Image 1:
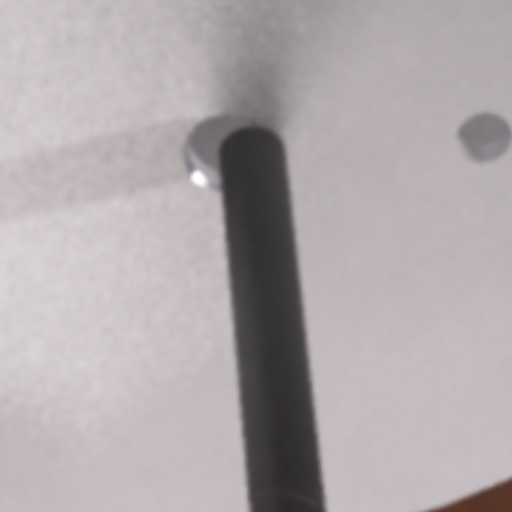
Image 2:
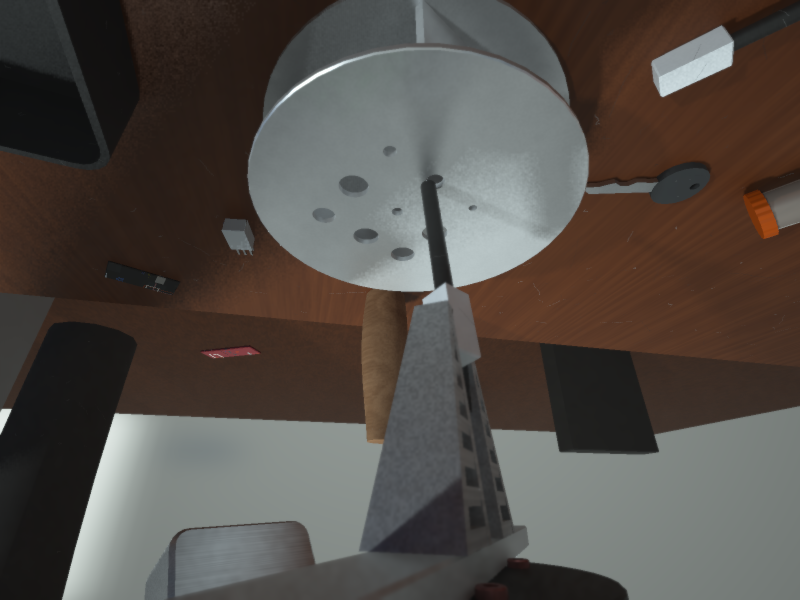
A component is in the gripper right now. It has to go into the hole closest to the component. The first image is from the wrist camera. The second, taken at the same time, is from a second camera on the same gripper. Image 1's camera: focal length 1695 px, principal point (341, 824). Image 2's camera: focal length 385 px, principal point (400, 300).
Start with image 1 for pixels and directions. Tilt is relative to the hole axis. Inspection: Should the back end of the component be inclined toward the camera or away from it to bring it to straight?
The back end should be inclined 8° toward the camera.
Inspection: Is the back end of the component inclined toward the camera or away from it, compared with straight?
The back end is inclined 8° away from the camera.
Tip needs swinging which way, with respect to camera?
Away from the camera.
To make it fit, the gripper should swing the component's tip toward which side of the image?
Right
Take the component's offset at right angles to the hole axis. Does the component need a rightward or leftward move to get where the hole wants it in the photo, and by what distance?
Leftward, 1.9 mm
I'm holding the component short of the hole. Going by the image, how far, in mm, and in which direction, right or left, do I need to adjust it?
1.9 mm, left
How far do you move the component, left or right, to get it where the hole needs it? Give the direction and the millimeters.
1.9 mm left
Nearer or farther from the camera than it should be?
nearer
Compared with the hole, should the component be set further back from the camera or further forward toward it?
Further back
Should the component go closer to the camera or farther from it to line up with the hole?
Farther
